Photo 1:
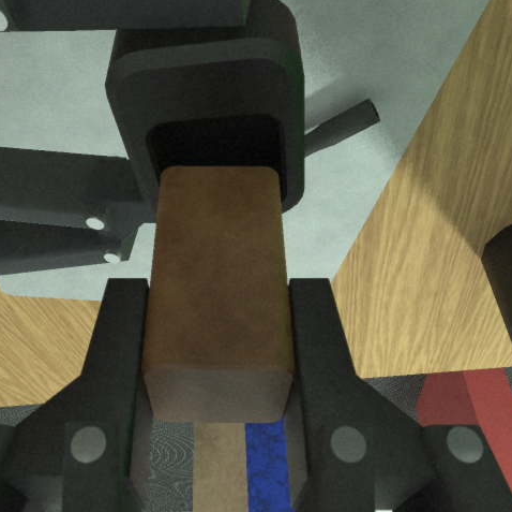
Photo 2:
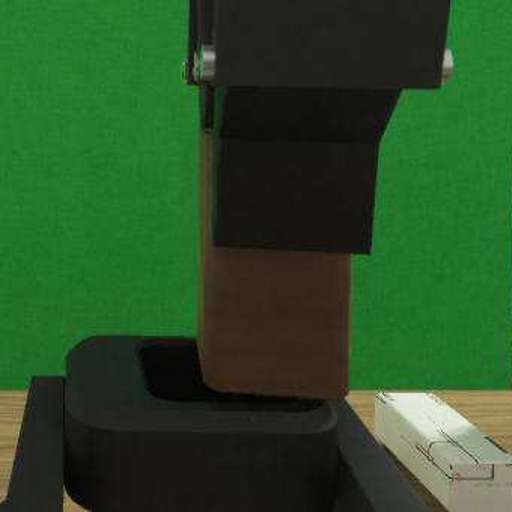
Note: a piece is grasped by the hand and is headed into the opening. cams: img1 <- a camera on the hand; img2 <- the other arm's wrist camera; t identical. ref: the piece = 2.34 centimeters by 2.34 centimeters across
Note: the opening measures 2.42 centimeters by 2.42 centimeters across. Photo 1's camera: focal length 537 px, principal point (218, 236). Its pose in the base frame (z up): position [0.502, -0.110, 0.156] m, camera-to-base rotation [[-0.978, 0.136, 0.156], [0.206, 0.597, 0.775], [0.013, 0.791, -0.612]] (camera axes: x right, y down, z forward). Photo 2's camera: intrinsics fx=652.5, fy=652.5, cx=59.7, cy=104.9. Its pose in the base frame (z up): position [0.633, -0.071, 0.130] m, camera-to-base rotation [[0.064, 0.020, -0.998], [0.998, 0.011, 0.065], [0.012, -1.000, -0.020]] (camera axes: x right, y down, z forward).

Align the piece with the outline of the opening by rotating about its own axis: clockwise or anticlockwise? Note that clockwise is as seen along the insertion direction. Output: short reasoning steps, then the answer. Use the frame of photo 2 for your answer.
Across its tip, its midline runs from (202, 362) to (331, 370)
Matched to the opening, that would run from (203, 366) to (328, 367)
So it's rolled about 7° clockwise
Answer: Anticlockwise
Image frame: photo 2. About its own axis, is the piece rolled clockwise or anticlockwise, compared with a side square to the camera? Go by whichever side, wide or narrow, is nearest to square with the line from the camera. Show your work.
Across its tip, its midline runs from (202, 362) to (331, 370)
Square to the camera, that would run from (202, 358) to (333, 375)
So it's rolled about 10° anticlockwise
Answer: Anticlockwise
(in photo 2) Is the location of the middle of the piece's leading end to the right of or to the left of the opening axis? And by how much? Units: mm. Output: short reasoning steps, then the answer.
Tip at (266, 366), opening at (211, 367)
Gap along the axis ≈ 0.9 mm
Pushed straight in, it lands at (265, 371)
Its miss has a component of 55.0 px to the right
Scale that way ≈ 5.77 px/mm
Offset = 55.0 / 5.77 = 9.5 mm
Answer: 9.5 mm right
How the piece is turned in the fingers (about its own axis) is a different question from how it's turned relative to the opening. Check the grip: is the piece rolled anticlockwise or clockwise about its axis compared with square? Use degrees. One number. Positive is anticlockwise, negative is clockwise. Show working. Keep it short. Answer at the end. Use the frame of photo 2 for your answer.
Across its tip, its midline runs from (202, 362) to (331, 370)
Square in the fingers, that would run from (202, 362) to (331, 370)
So it's rolled about 0°
Answer: 0
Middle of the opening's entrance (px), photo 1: (219, 169)
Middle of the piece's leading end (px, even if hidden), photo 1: (219, 204)
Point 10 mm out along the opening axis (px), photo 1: (219, 207)
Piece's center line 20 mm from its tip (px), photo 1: (219, 284)
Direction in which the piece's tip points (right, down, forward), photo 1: [0.01, -0.79, 0.62]
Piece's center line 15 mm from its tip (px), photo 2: (267, 284)
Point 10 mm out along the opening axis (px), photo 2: (212, 313)
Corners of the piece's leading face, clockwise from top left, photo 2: (198, 338), (316, 345), (350, 401), (207, 391)
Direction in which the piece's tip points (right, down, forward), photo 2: [0.00, 1.00, 0.04]
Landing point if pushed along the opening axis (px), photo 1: (219, 201)
